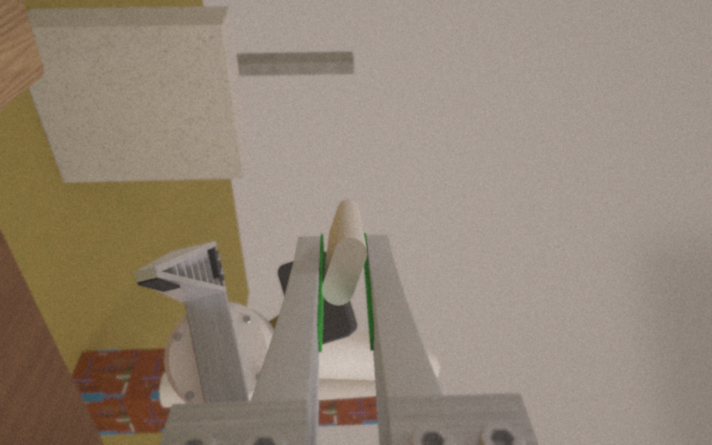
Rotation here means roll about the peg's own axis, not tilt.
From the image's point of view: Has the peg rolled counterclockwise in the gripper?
No
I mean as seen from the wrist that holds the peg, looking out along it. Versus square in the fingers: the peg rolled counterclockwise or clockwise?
Clockwise
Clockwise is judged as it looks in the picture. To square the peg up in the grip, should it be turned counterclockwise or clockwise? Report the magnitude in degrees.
Counterclockwise, 20 degrees
